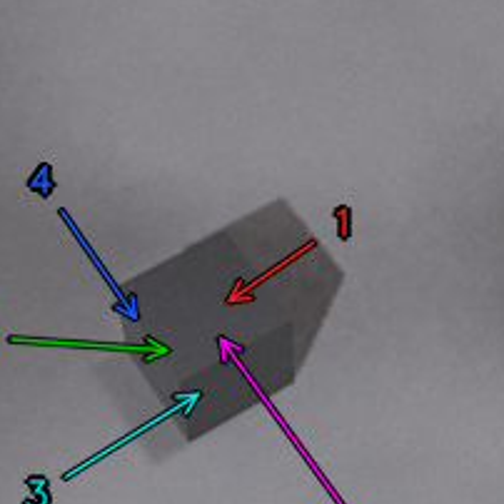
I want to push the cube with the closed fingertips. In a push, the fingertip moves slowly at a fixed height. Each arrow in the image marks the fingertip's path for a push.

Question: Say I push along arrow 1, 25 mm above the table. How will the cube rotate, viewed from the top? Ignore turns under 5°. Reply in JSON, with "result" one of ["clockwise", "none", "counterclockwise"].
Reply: {"result": "none"}
